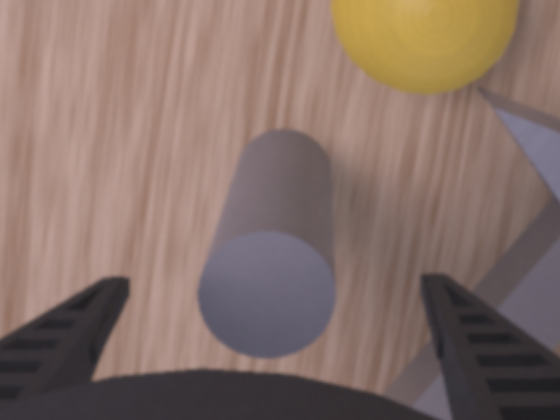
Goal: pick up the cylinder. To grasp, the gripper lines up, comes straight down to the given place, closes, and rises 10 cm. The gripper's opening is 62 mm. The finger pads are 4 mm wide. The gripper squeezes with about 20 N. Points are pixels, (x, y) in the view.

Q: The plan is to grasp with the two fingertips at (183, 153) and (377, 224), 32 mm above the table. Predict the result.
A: It's held firmly, and lifts cleanly.
